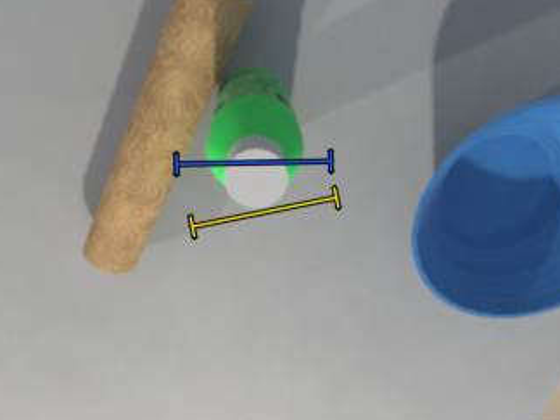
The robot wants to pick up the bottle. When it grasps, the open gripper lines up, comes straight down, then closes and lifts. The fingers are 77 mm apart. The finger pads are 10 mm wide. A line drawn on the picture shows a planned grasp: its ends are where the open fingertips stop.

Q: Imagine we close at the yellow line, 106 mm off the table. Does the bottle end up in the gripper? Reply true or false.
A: false
